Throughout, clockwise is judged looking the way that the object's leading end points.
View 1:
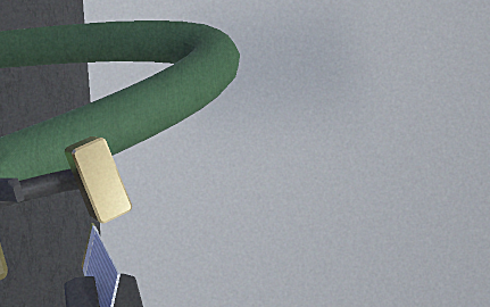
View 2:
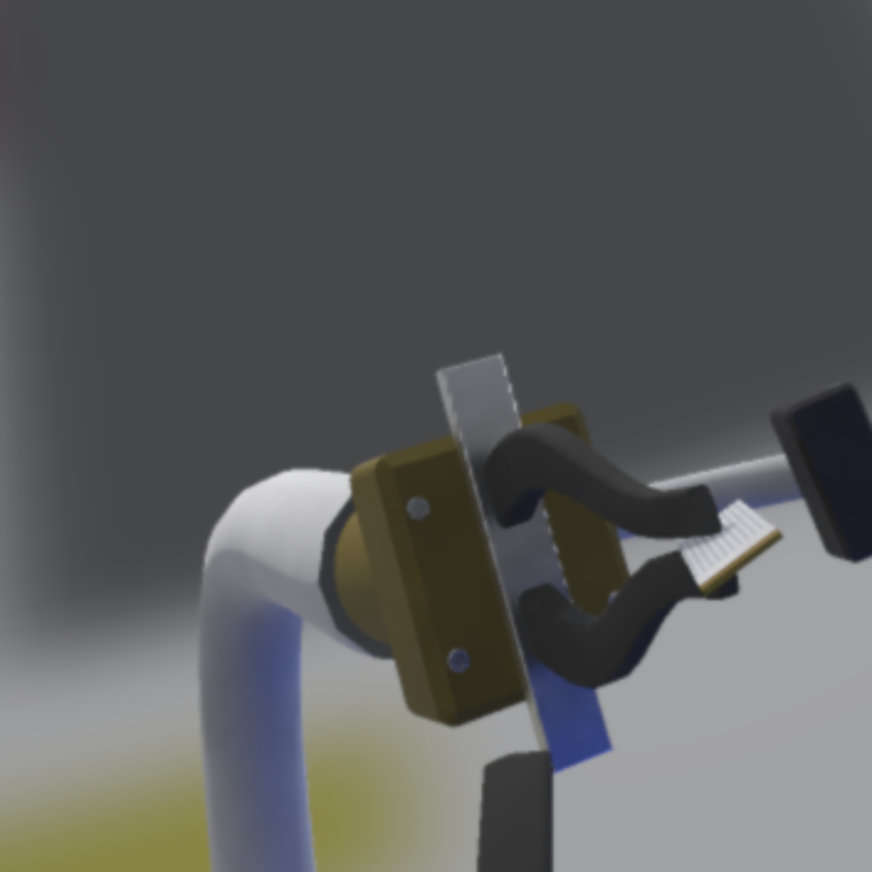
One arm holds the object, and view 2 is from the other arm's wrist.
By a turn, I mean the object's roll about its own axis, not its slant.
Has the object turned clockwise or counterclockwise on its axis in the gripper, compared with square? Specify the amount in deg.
19° clockwise
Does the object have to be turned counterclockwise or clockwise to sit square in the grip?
counterclockwise
